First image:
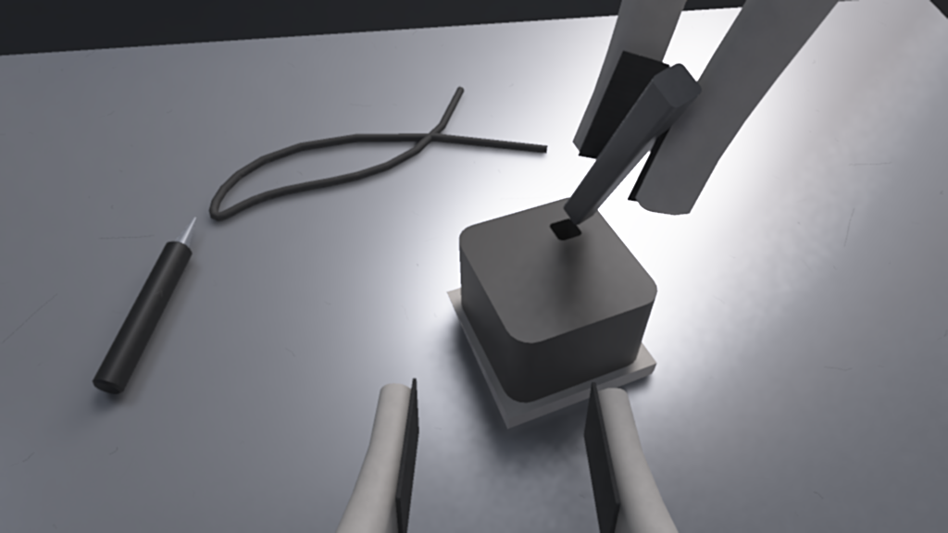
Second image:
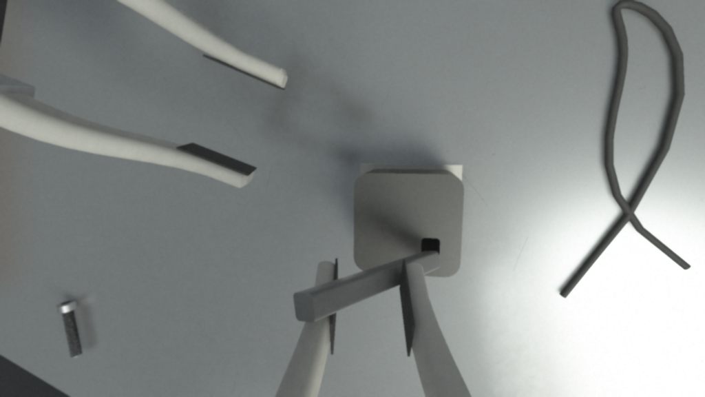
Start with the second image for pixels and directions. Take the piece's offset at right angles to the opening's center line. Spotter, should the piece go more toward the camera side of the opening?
Yes

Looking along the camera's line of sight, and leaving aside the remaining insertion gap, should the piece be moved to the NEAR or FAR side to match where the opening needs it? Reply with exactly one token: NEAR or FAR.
NEAR

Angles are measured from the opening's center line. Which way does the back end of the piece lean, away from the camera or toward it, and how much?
Toward the camera, 9 degrees.

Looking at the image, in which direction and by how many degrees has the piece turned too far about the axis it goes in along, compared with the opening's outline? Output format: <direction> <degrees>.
counterclockwise 13

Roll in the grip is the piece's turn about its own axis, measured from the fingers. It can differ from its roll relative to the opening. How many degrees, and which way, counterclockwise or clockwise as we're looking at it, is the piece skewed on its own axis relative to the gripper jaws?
12 degrees counterclockwise

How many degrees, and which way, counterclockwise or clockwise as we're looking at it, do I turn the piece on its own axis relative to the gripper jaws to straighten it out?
12 degrees clockwise

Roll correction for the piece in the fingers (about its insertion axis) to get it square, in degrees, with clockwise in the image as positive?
12°

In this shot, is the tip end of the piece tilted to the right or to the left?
It's tilted to the right.
